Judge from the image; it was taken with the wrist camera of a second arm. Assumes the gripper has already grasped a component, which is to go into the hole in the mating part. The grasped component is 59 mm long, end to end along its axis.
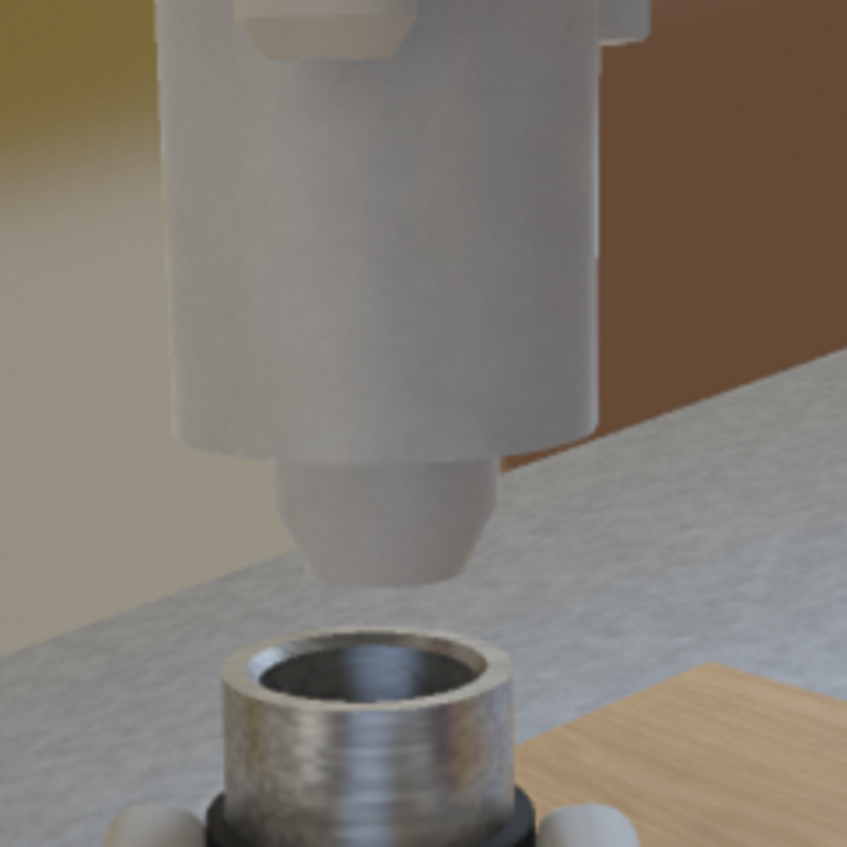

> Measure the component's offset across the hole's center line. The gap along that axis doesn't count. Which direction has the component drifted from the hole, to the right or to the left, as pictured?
It has drifted to the right.
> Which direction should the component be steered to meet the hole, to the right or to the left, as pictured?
It should be steered to the left.
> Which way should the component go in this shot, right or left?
It should go left.
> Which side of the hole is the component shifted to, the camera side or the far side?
The camera side, 7 mm.
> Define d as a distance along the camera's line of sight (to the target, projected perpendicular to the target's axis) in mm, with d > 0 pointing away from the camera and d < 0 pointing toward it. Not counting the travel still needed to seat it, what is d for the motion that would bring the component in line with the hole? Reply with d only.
7
